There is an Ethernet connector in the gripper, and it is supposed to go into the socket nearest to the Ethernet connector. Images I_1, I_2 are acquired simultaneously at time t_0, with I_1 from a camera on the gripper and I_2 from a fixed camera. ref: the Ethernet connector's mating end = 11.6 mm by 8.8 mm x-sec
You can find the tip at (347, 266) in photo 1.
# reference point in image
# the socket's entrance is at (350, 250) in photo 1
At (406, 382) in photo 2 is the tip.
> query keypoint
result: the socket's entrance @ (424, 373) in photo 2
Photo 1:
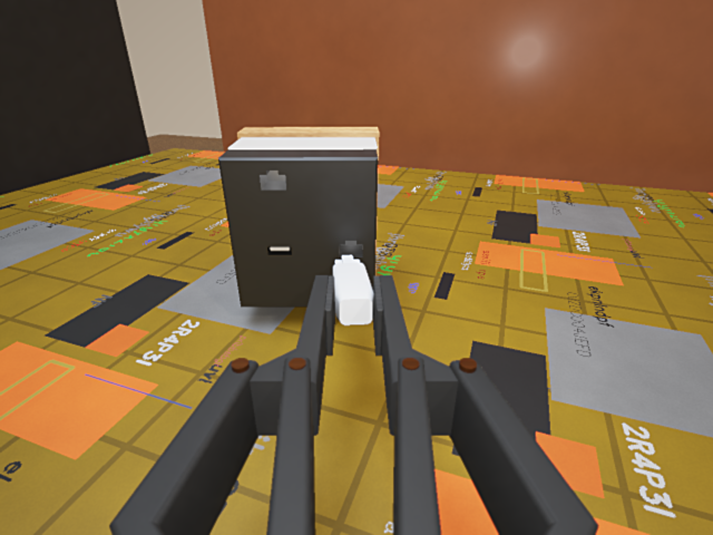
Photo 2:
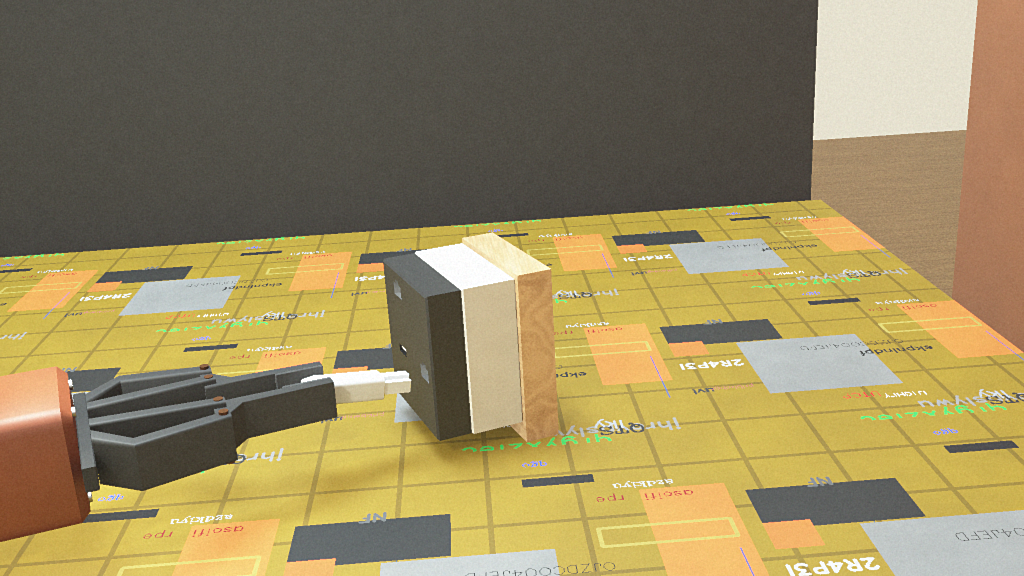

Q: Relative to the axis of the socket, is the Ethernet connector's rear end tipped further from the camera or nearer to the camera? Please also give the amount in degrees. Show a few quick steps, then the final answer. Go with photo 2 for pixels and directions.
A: If it were straight, the Ethernet connector would be seen about 75° from end-on
It's seen about 68° from end-on
Its rear end leans 75 - 68 = 7° nearer to the camera, so its tip points further from the camera
Final answer: 7 degrees nearer
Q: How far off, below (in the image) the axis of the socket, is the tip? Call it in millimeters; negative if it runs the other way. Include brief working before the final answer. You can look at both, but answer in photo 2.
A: Tip at (406, 382), socket at (424, 373)
Gap along the axis ≈ 9.7 mm
Pushed straight in, it lands at (424, 378)
Its miss has a component of 4.9 px toward the bottom of the picture
Scale that way ≈ 1.88 px/mm
Offset = 4.9 / 1.88 = 2.6 mm
Final answer: 2.6
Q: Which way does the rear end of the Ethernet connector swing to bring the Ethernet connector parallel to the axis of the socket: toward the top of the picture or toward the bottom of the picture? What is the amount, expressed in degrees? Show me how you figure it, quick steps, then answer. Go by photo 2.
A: Tip at (406, 382)
30 mm back along its center line: (353, 387)
If it were straight, that would be at (352, 394)
The difference has a component of 6.9 px toward the top of the picture
At about 1.93 px/mm, that's 6.9 / 1.93 = 3.6 mm
Its rear end leans asin(3.6 / 30) = 7° that way, so its tip points toward the bottom of the picture
Final answer: 7 degrees down
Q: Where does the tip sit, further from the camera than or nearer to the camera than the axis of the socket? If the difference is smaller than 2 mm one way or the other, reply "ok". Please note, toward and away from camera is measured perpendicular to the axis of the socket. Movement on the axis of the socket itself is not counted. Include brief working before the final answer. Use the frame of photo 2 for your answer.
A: Photo 2: tip at (406, 382), socket at (424, 373)
Photo 1: tip at (347, 266), socket at (350, 250)
Let g be the gap along the axis, d the offset away from photo 2's camera, and s the offset downward in photo 2
s ≈ 2.6 mm
In photo 2 it looks 10.2 mm out along the axis: 0.96 g + 0.27 d = 10.2
In photo 1 it looks -1.8 mm across the axis (right is positive): -0.9 d + 0.44 s = -1.8
Solving: g = 9.7 mm, d = 3.3 mm
Final answer: Further
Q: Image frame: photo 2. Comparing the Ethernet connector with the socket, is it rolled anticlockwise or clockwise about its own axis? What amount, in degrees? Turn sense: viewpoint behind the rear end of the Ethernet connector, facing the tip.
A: 0 degrees
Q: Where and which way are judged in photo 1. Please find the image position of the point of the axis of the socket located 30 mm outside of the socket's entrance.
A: (350, 279)
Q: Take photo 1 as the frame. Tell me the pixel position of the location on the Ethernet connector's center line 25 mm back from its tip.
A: (350, 283)
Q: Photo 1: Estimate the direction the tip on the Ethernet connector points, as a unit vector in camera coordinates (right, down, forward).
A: [-0.07, -0.31, 0.95]
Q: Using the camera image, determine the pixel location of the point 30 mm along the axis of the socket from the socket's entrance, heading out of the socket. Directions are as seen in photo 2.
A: (370, 385)
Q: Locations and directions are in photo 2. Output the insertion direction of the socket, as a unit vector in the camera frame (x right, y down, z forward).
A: [0.91, -0.18, 0.36]
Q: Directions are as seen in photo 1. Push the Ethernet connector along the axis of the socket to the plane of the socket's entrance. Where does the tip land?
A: (347, 257)
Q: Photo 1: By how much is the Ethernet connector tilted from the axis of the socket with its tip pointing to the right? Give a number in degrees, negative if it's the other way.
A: -4
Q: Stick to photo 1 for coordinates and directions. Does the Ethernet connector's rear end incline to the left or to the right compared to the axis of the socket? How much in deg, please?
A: 4 degrees right
